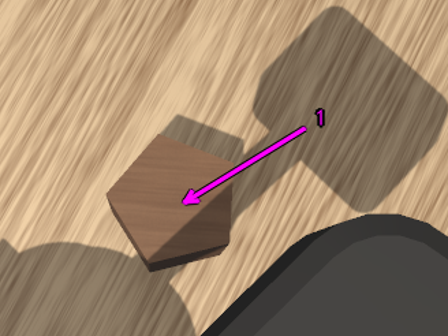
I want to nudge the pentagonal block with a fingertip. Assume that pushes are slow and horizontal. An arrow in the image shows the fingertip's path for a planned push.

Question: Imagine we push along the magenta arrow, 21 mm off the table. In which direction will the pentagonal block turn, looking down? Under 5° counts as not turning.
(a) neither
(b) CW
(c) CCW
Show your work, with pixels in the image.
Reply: The push goes from (304, 128) to (185, 201).
In the image, it goes mostly left.
The center of mass is at (173, 208).
The push's line passes through the center of mass.
Pushing left, through the center of mass, slides it with almost no turn.
Answer: a
